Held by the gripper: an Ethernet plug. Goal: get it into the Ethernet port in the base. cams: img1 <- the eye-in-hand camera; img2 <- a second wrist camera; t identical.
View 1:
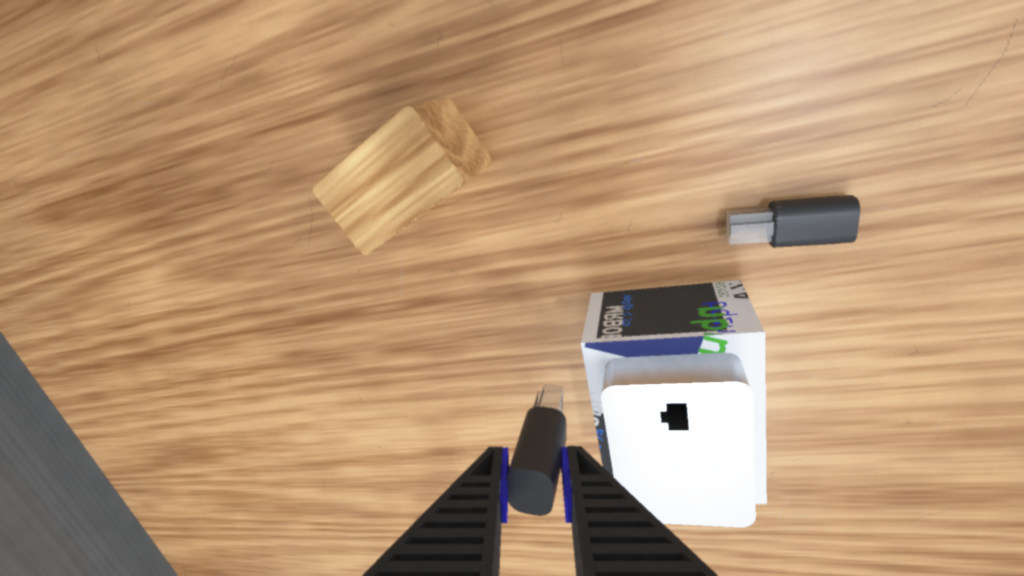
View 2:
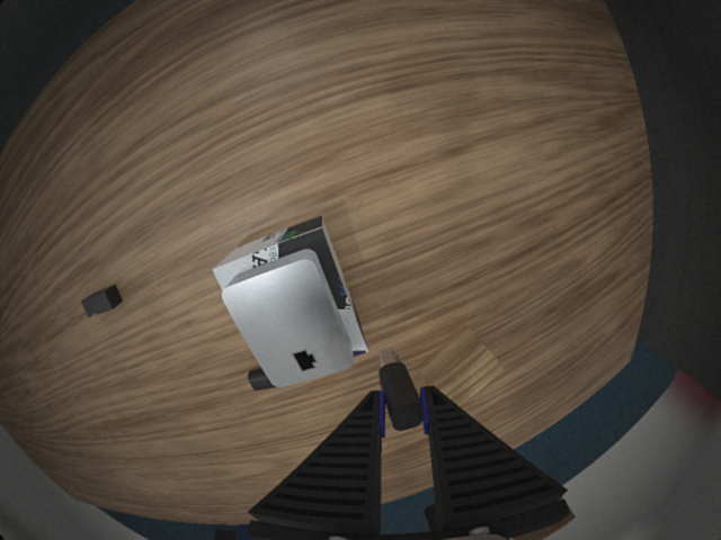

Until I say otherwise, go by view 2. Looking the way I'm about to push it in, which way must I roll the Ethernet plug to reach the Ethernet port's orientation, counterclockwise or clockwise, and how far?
Counterclockwise, 10°.
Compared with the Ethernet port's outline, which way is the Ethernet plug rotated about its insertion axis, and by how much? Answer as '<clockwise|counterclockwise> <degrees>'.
clockwise 10
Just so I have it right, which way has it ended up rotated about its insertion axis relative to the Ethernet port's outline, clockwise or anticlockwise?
Clockwise
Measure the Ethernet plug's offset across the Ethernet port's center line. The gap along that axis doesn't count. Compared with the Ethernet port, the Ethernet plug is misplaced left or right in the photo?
Right
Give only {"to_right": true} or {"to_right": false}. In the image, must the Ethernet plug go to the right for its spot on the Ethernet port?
{"to_right": false}
